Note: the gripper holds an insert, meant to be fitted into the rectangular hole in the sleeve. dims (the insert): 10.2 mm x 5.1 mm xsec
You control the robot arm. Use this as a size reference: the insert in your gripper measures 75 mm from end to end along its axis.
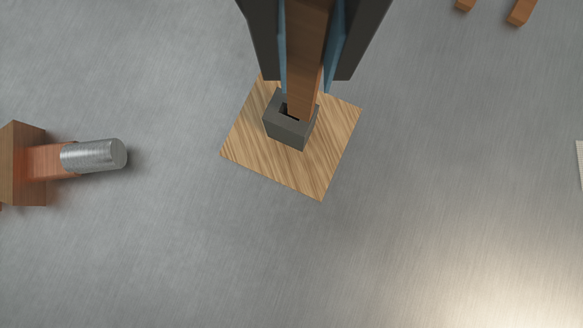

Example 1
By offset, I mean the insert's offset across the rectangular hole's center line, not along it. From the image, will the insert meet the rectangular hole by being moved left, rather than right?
Yes
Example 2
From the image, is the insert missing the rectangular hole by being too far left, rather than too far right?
No
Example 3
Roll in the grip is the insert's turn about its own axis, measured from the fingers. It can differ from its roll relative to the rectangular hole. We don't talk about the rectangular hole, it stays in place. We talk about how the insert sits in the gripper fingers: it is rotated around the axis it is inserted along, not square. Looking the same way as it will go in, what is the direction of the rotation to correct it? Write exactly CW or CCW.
CCW
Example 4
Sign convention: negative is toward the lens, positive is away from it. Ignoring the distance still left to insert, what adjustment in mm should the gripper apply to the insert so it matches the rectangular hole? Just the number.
2.7
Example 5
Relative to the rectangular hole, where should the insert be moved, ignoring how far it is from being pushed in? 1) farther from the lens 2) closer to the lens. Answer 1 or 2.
1
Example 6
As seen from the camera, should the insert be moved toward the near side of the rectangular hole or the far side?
far
